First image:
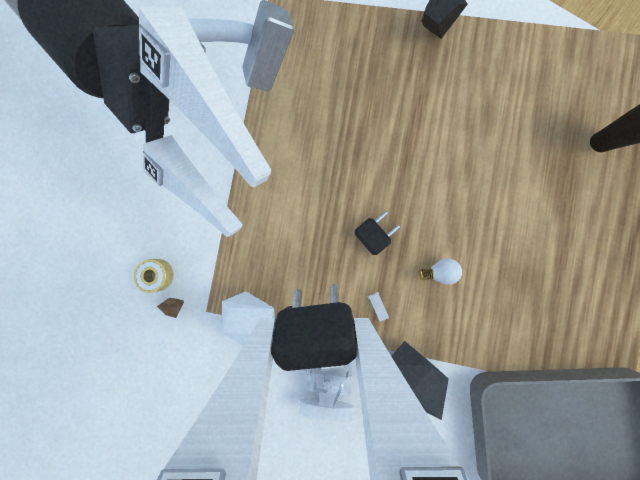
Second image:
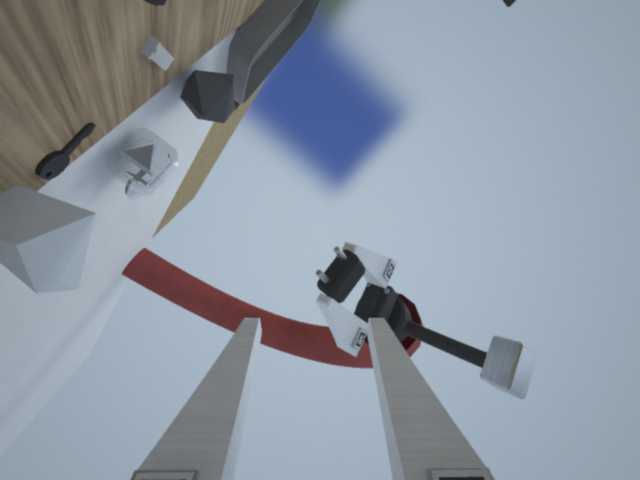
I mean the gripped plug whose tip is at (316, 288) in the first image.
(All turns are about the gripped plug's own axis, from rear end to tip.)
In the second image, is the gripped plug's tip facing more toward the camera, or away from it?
Toward

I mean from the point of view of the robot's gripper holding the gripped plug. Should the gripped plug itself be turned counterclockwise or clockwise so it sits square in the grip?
Clockwise

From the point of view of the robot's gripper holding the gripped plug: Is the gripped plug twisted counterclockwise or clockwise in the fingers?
Counterclockwise
